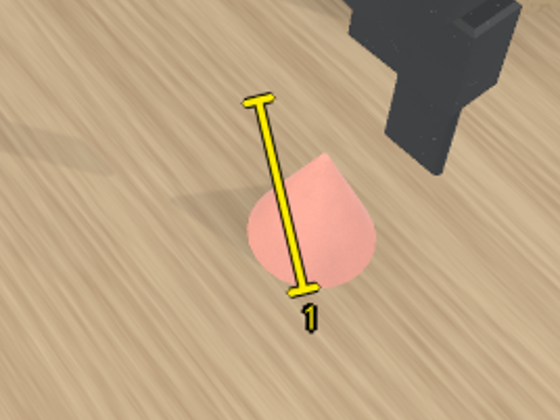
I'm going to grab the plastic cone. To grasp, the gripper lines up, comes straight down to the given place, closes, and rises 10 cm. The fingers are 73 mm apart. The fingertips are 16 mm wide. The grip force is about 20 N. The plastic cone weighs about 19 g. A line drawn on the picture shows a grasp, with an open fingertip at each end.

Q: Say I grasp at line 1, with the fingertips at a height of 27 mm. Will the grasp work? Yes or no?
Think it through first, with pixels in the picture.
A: Open fingertips: (258, 100) and (303, 289)
Way in: clear.
The fingers overlap it by 7 mm from their tips.
They meet a corner or a slope.
That's too steep for friction to hold.
Answer: No
